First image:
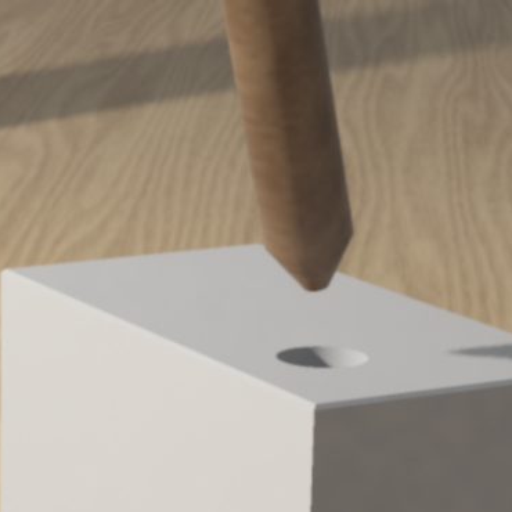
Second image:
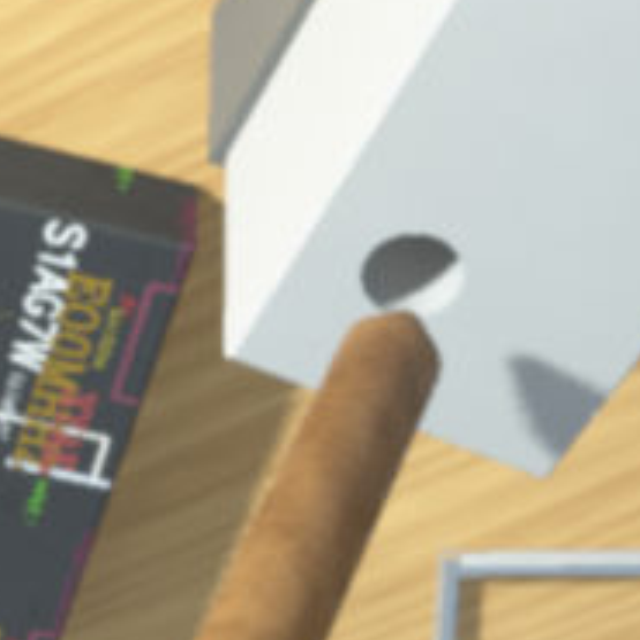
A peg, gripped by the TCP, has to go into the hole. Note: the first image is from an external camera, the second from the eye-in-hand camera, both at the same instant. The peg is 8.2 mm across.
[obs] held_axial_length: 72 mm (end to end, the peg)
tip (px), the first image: (316, 285)
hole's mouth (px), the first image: (321, 357)
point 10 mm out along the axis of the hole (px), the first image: (325, 249)
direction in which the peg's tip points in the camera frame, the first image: [0.20, 0.85, 0.49]
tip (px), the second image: (407, 322)
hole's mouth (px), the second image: (412, 275)
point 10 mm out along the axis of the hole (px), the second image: (418, 352)
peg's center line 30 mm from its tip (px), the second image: (296, 565)
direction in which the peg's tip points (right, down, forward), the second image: [0.31, -0.67, 0.67]
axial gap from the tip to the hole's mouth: 7 mm
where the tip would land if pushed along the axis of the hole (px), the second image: (403, 271)
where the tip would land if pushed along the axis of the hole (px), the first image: (313, 357)

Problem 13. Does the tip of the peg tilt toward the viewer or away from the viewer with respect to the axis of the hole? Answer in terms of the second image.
away

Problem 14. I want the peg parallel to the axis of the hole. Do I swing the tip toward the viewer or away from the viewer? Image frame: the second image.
toward

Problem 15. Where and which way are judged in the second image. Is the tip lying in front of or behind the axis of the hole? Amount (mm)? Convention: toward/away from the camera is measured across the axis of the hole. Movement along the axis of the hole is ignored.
0 mm

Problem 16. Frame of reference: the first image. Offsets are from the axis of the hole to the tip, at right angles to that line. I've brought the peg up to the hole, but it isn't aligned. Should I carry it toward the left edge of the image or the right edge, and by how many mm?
The right edge, 1 mm

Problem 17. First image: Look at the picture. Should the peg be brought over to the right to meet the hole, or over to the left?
right
